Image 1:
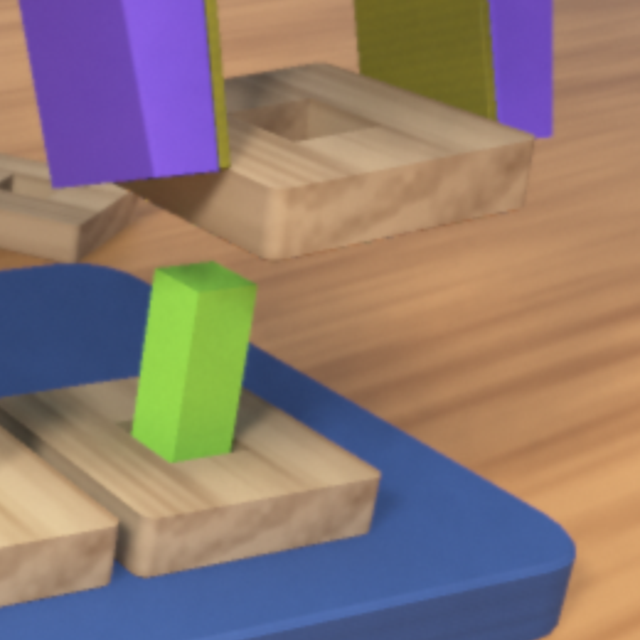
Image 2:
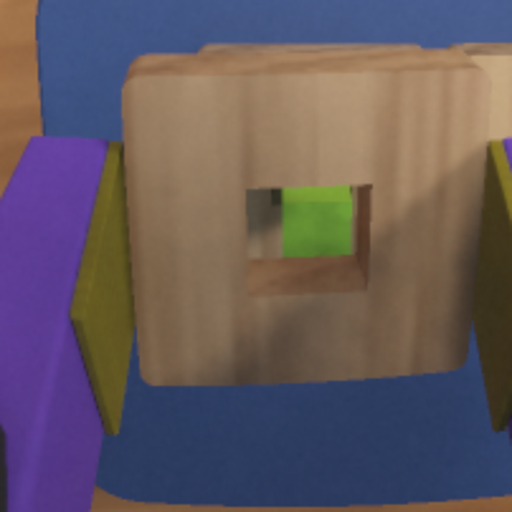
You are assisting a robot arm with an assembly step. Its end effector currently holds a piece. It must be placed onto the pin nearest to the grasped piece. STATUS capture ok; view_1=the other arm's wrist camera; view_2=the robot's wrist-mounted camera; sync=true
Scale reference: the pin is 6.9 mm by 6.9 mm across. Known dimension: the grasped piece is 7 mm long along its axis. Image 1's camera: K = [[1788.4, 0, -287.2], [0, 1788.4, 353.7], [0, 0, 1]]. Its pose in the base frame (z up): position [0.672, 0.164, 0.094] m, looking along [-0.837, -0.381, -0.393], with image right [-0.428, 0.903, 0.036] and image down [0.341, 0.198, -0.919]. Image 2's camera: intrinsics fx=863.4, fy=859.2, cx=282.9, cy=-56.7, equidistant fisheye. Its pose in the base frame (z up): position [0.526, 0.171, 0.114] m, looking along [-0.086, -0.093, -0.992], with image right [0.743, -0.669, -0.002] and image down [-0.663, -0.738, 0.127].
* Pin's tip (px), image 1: [206, 276]

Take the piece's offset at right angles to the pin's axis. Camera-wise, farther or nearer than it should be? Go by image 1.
Nearer
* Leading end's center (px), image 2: [300, 208]
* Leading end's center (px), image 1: [295, 187]
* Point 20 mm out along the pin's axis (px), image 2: [325, 340]
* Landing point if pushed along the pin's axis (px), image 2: [298, 159]

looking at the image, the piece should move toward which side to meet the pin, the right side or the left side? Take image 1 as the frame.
the left side

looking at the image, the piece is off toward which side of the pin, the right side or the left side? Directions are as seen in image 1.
the right side

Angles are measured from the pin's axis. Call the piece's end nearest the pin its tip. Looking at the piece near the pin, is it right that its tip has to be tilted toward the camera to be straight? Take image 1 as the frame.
Yes
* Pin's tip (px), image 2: [316, 232]
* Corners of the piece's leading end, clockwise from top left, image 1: [79, 168], [316, 124], [531, 208], [269, 265]
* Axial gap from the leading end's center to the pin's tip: 11.4 mm
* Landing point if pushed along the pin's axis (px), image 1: [275, 303]
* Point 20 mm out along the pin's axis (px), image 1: [237, 75]
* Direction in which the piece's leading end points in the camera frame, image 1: [0.04, 0.91, 0.42]

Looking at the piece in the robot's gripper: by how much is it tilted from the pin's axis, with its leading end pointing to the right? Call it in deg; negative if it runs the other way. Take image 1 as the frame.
4

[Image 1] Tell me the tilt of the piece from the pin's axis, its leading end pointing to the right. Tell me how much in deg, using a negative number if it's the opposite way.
4
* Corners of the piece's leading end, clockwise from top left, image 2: [128, 53], [468, 47], [448, 331], [146, 345]
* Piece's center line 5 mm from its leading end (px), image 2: [306, 233]
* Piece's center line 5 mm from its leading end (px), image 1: [300, 135]

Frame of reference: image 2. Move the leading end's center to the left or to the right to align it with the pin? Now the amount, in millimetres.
Right, 1.3 mm

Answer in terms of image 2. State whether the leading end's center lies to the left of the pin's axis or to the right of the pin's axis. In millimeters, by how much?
Left, 1.3 mm
